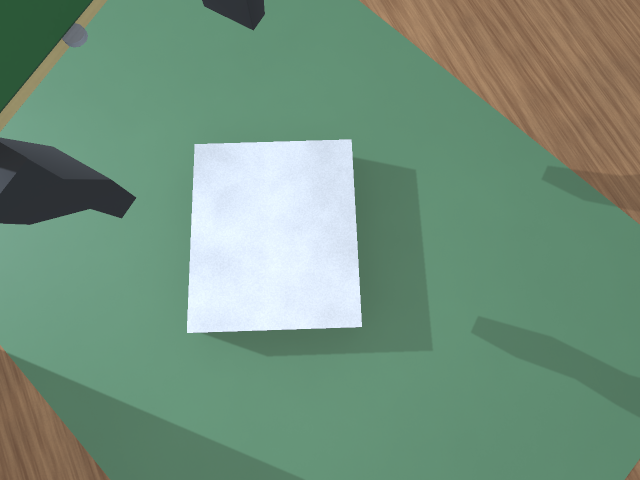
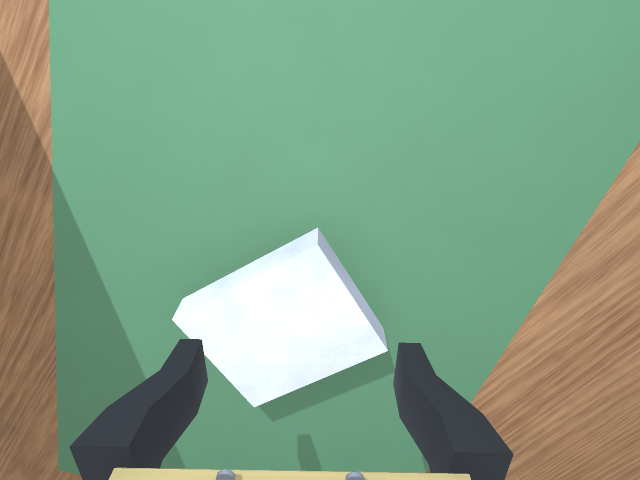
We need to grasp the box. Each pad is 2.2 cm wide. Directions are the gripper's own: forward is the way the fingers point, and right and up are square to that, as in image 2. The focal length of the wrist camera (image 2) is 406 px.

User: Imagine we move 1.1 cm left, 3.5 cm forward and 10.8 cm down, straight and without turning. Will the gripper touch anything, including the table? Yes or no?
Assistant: No

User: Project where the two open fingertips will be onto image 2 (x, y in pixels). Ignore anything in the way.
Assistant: [222, 457] and [348, 459]

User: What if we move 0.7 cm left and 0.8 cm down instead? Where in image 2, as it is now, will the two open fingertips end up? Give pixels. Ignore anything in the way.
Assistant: [190, 375] and [376, 378]

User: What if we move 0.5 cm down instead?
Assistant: [206, 370] and [393, 373]

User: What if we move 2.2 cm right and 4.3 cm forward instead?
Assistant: [274, 297] and [427, 300]

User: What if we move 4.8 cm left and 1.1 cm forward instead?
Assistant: [96, 339] and [275, 342]

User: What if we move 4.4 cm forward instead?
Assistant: [228, 295] and [381, 297]

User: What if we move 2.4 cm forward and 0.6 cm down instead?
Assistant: [220, 331] and [385, 334]

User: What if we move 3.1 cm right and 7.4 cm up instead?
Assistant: [279, 179] and [522, 183]
